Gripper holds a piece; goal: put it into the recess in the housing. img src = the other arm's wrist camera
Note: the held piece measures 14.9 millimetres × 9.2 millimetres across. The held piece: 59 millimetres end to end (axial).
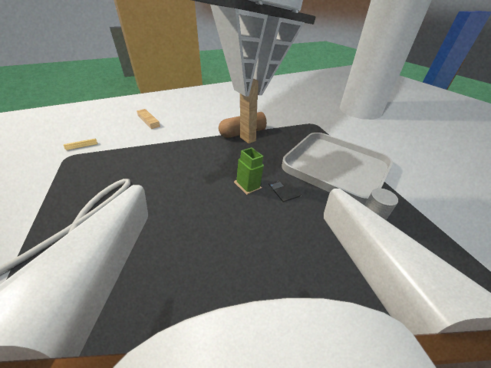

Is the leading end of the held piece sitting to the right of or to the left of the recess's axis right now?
Left
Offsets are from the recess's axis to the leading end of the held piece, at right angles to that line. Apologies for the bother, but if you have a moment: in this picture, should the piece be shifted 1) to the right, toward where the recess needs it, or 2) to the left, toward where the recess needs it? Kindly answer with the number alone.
1
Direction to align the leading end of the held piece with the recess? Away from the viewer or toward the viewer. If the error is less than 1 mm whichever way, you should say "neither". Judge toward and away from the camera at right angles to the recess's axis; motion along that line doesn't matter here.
Toward
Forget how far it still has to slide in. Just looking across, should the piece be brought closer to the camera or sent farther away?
closer
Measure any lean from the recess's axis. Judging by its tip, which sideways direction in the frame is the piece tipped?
Right
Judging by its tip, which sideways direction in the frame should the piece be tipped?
Left
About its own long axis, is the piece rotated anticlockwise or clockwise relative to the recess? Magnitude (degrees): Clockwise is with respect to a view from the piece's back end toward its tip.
Hard to tell from this view: probably between 27° clockwise and 5° anticlockwise. I'd look again from closer, or from another side.
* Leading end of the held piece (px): [248, 139]
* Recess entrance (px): [252, 153]
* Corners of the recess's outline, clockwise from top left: [242, 150], [251, 148], [261, 155], [252, 158]
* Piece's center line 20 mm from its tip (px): [248, 121]
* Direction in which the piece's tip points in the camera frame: [0.00, 0.74, 0.67]
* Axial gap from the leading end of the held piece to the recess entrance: 12.2 mm
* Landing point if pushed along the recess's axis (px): [246, 149]
